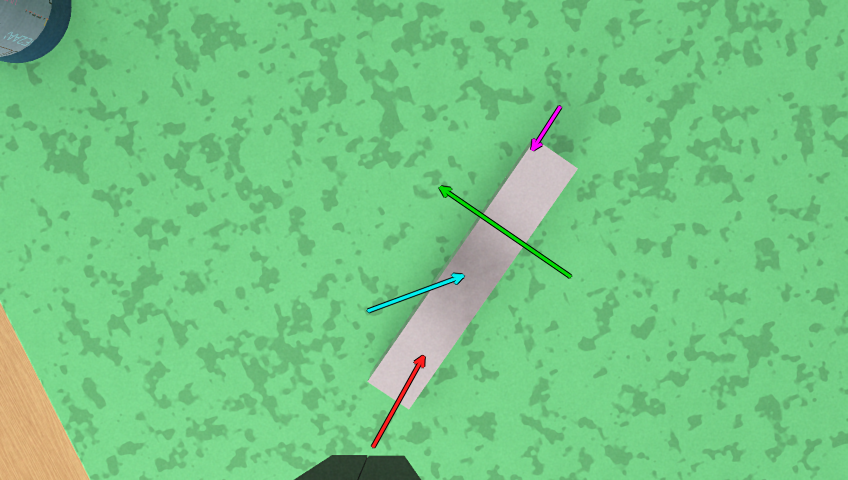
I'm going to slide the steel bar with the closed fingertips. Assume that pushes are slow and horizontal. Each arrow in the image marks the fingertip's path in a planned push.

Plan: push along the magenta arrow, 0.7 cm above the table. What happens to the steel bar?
It slides along with almost no turn.
